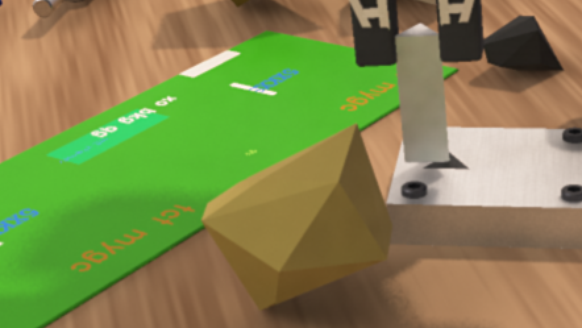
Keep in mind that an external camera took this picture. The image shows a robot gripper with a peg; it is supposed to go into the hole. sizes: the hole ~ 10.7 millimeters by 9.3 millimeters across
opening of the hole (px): [447, 163]
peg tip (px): [428, 157]
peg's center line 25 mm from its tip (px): [419, 51]
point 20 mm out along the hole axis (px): [446, 79]
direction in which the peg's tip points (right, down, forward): [0.10, 0.89, 0.46]
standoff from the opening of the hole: 2 mm
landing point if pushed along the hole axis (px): [428, 166]
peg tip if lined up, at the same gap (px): [447, 154]
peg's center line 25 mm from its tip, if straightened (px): [426, 52]
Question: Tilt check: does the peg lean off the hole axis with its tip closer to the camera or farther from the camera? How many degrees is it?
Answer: closer, 1.8°
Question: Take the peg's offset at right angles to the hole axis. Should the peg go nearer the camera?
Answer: No
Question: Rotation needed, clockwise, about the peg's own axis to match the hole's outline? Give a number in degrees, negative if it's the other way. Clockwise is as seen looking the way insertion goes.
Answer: 0.0
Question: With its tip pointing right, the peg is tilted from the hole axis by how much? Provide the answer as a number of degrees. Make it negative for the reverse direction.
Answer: 3.4
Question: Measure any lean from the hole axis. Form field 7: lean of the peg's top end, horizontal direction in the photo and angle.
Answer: Left, 3.4°
